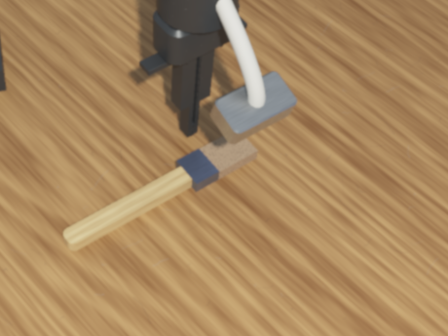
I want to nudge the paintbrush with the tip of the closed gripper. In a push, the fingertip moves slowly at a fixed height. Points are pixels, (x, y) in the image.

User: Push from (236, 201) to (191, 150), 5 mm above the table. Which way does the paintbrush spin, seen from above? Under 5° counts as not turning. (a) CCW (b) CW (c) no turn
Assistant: a
